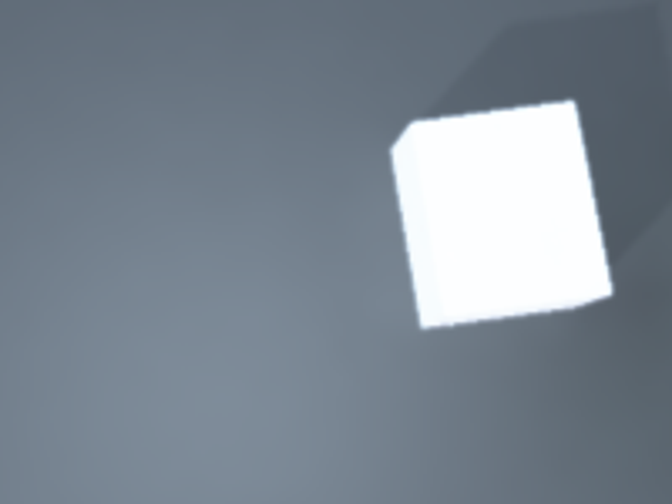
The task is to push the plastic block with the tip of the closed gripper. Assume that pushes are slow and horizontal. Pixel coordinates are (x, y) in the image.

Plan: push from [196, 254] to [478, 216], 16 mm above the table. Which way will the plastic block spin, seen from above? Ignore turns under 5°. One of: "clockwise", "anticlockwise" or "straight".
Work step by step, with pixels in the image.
In the image, it goes mostly right.
The center of mass is at [495, 218]. Projected to the push's height, it's at [504, 212].
The push's line passes through the center of mass.
Pushing right, through the center of mass, slides it with almost no turn.
Answer: straight
